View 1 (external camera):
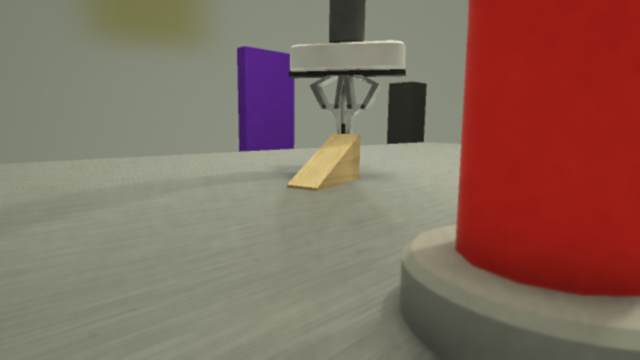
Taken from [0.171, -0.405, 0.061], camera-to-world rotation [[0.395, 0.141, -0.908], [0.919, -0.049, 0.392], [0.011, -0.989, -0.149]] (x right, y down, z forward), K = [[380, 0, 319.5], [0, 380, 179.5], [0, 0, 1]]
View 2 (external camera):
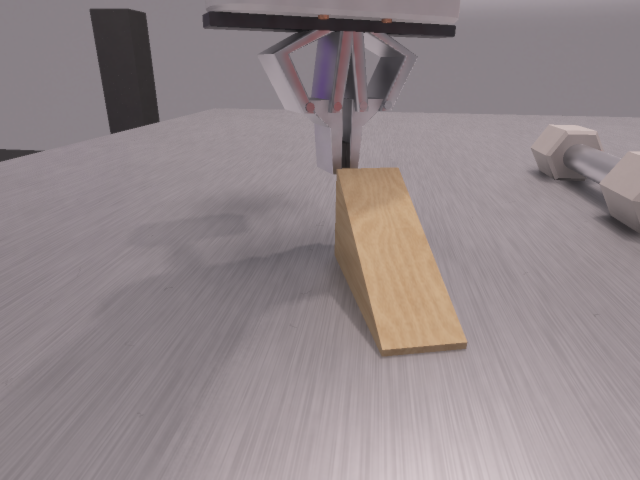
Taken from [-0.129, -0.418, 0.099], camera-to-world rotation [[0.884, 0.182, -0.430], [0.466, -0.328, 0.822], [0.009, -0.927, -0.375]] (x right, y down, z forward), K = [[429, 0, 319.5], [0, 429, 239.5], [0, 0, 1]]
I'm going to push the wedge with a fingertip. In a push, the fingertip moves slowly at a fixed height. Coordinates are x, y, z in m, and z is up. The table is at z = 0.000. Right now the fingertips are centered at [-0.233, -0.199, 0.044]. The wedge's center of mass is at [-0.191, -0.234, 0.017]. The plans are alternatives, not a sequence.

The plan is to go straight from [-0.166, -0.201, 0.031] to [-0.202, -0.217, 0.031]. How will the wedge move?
It slides, and turns counterclockwise by about 25° (seen from above).

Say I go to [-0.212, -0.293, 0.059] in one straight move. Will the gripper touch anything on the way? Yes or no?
Yes

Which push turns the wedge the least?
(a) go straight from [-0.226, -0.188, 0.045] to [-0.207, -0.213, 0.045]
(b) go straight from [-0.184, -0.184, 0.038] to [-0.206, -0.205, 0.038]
(a)

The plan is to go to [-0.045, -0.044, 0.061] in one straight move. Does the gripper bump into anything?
No.

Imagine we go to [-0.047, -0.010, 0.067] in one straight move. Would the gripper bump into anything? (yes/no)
no

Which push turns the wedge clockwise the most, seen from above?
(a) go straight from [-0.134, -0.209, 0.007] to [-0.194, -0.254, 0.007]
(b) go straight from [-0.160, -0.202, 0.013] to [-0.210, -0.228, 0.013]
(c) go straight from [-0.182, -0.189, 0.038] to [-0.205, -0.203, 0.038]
(a)
